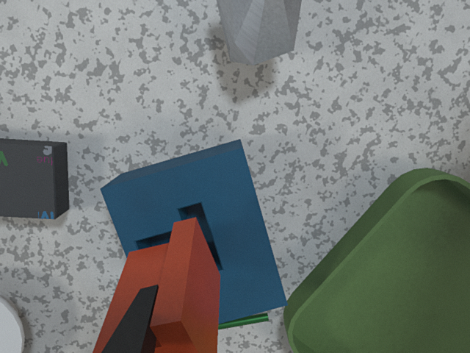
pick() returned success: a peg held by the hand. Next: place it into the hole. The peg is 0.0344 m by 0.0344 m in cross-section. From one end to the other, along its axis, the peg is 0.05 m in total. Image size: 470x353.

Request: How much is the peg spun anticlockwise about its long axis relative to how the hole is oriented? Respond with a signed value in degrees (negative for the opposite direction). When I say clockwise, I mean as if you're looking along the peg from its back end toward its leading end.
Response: 0
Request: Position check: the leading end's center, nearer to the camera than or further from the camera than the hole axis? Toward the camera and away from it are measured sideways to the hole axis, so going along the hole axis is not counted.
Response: Nearer
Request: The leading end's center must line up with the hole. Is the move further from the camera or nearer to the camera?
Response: Further
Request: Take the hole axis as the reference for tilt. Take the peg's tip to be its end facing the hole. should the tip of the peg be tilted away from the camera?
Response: yes
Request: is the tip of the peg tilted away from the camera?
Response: no
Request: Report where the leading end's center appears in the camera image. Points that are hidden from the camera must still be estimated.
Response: (171,256)
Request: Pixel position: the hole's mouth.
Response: (176,247)
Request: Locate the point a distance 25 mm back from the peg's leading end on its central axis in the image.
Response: (162,301)
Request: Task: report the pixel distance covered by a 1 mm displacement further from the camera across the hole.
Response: 1.9
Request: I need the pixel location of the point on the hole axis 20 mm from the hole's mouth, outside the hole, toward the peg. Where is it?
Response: (170,266)
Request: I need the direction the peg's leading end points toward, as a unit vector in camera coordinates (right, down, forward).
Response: [-0.01, -0.50, 0.87]
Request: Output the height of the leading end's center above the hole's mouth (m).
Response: 0.016 m
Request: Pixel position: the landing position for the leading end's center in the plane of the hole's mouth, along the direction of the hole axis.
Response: (176,242)
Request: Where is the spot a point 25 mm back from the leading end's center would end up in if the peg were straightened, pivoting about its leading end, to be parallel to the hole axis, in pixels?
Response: (161,285)
